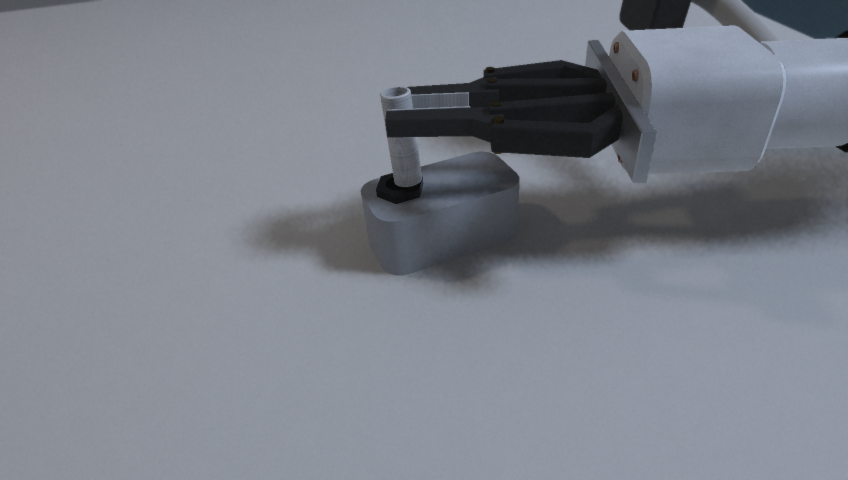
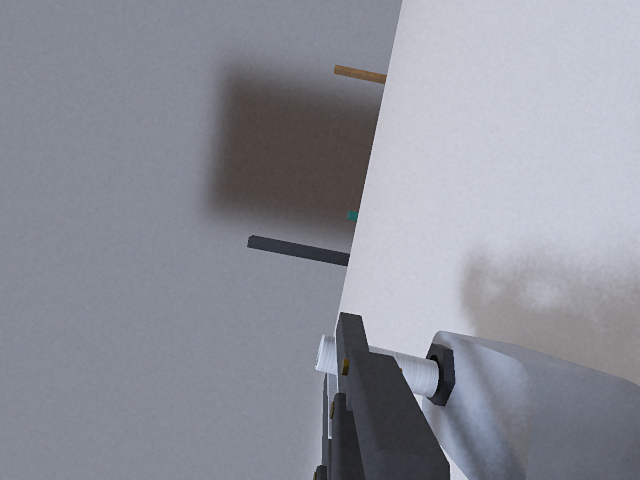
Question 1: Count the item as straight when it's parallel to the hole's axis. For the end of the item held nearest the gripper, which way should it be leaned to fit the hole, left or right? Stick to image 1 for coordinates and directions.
right
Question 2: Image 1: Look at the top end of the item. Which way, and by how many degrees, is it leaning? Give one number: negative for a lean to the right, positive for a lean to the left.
+2°
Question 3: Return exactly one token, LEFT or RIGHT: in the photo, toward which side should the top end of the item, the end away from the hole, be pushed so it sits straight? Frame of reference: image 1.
RIGHT
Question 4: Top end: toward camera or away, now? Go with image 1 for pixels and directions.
away
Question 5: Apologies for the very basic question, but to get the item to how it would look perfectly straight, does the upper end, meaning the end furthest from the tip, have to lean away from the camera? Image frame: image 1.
No
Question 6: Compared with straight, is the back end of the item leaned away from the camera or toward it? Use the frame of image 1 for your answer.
Away from the camera
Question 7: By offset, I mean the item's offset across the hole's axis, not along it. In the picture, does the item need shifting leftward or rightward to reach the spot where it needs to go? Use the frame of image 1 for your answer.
It needs shifting leftward.
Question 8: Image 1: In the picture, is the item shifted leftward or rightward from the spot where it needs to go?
It's shifted rightward.
